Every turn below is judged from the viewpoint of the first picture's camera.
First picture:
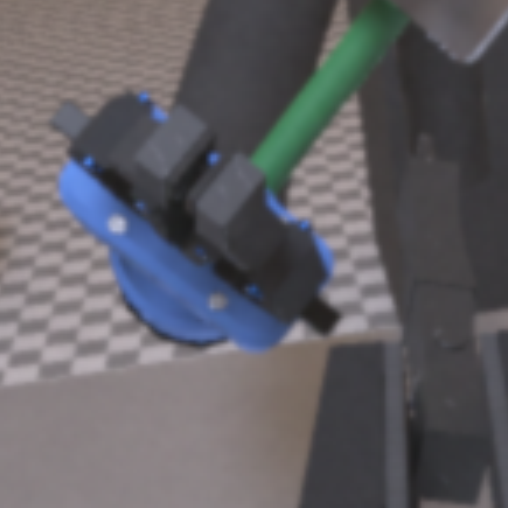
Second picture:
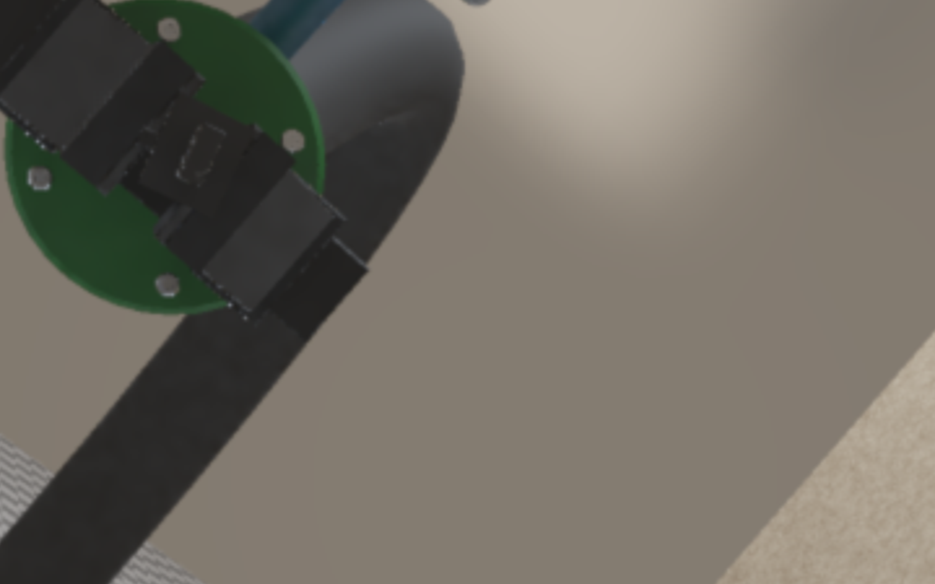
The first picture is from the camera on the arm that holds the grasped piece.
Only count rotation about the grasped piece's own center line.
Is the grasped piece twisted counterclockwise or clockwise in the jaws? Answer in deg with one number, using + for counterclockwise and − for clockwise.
-16
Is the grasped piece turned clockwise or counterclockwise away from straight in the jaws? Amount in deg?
16 deg clockwise
